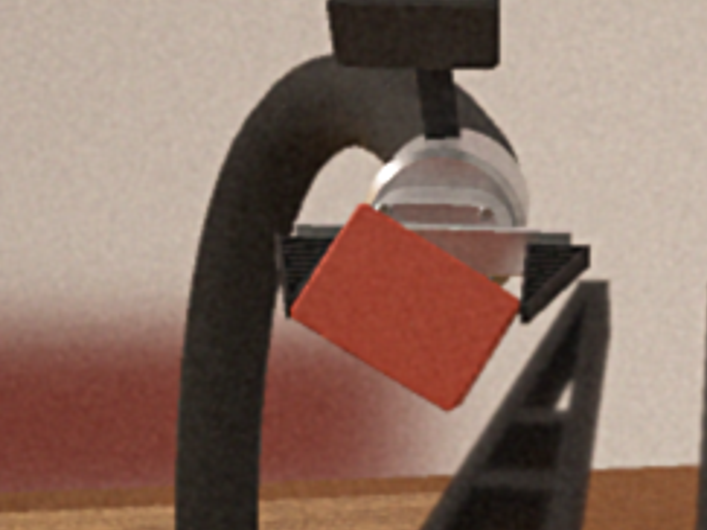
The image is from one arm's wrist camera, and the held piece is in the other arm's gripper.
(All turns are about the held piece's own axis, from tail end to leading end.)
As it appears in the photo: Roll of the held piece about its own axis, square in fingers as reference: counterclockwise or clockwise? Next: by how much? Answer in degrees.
Clockwise, 30.5°

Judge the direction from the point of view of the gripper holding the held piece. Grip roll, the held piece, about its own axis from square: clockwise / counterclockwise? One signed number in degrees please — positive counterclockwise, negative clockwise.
+30.5
